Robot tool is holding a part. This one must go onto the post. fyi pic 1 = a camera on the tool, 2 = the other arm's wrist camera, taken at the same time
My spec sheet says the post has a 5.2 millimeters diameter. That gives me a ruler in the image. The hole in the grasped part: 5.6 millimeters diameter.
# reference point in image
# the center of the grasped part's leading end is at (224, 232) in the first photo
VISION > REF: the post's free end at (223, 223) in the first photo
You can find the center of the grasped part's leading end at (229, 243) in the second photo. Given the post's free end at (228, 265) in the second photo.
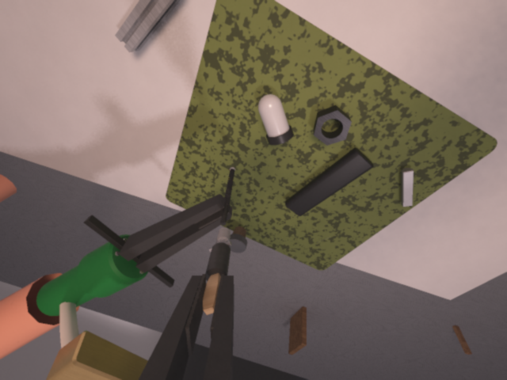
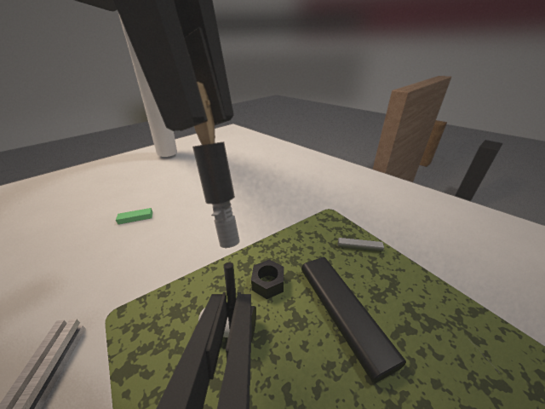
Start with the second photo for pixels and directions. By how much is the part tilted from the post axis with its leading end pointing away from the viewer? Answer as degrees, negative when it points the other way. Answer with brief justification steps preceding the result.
If it were straight, the part would be seen about 59° from end-on
It's seen about 66° from end-on
Its tail end leans 66 - 59 = 7° away from the viewer, so its leading end points toward the viewer
Answer: -7
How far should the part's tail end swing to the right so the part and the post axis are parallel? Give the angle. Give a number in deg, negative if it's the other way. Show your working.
Leading end at (229, 243)
50 mm back along its center line: (208, 143)
If it were straight, that would be at (220, 143)
The difference has a component of 12.5 px to the left
At about 2.33 px/mm, that's 12.5 / 2.33 = 5.4 mm
Its tail end leans asin(5.4 / 50) = 6° that way, so its leading end points to the right
Answer: 6
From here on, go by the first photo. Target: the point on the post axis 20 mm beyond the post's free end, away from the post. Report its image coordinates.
(220, 239)
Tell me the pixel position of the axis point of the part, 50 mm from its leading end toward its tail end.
(216, 276)
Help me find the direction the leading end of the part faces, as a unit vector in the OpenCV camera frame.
[-0.01, -0.39, 0.92]
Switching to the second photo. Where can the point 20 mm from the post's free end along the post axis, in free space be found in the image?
(225, 231)
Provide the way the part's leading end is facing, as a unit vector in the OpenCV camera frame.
[0.14, 0.95, 0.29]
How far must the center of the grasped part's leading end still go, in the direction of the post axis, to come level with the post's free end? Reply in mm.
11.6 mm
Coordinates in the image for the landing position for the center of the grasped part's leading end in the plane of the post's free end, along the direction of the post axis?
(231, 262)
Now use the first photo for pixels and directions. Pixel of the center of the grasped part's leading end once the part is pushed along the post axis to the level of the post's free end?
(226, 223)
